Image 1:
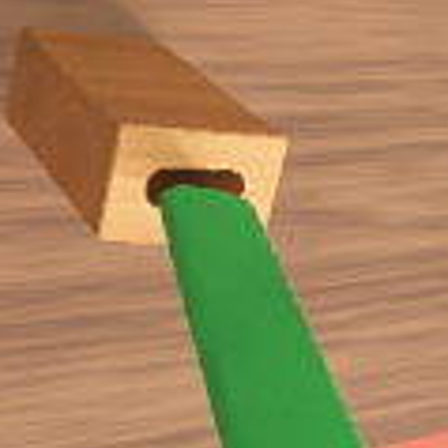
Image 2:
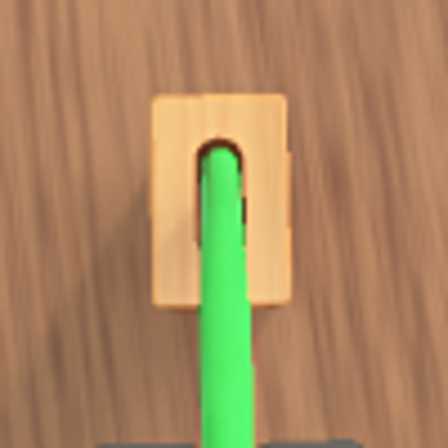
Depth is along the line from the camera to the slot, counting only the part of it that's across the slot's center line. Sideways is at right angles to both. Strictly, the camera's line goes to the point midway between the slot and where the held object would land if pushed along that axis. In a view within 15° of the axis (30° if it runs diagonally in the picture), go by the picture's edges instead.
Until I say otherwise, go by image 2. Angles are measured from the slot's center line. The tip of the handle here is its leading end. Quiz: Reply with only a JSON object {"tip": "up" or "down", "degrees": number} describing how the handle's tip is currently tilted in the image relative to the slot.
{"tip": "up", "degrees": 17.9}
